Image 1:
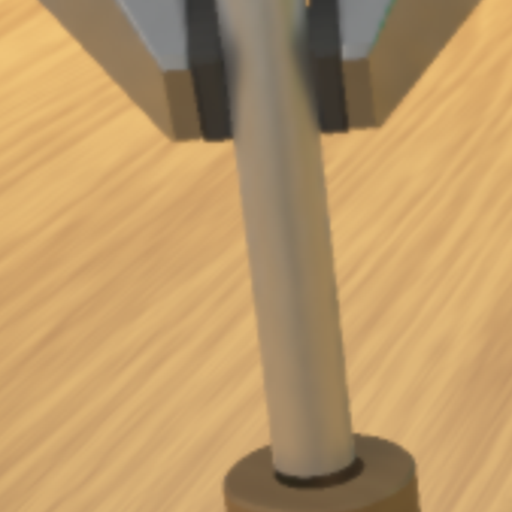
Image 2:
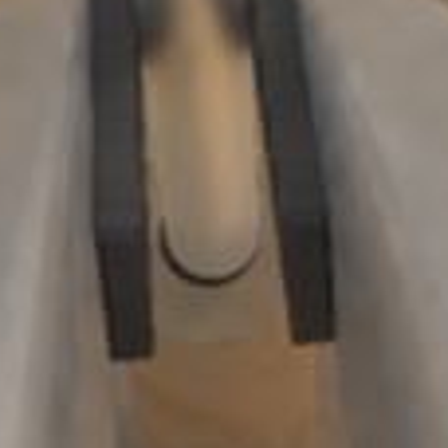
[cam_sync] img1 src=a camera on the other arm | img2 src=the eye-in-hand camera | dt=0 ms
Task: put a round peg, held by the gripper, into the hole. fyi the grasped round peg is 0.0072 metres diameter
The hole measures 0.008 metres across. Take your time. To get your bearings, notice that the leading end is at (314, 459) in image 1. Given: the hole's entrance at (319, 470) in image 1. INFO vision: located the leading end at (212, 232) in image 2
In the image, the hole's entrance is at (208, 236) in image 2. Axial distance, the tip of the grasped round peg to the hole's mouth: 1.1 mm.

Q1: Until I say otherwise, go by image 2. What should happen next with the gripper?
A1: It's lined up and straight, so slide it straight in.
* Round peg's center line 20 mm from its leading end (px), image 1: (289, 248)
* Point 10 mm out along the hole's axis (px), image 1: (307, 367)
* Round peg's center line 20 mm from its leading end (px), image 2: (201, 117)
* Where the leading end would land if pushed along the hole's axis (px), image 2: (213, 237)
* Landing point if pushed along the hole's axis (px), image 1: (315, 469)
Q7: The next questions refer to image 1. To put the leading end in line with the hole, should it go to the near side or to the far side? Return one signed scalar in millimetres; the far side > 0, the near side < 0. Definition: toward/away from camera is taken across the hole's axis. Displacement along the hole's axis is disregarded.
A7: 0
